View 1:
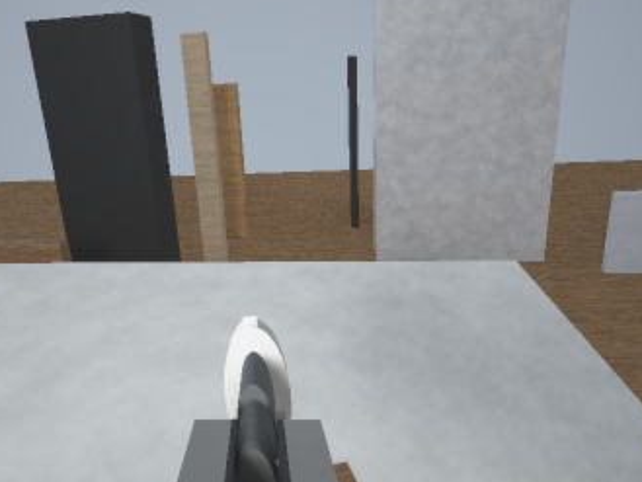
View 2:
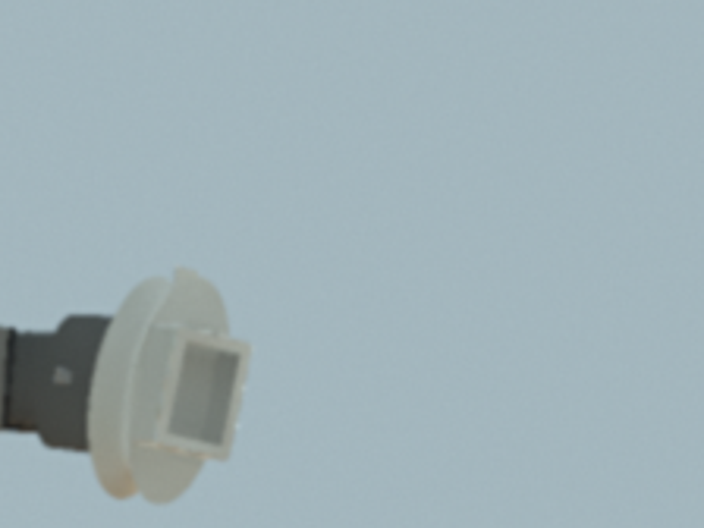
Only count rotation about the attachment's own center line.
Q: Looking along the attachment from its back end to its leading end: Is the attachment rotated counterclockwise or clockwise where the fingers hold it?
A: counterclockwise
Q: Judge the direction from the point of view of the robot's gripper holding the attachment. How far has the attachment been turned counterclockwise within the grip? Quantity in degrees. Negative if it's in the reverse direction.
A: 7.0
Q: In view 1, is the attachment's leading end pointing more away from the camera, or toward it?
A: away
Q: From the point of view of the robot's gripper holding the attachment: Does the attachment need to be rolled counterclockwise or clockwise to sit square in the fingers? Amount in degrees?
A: 7.0 degrees clockwise
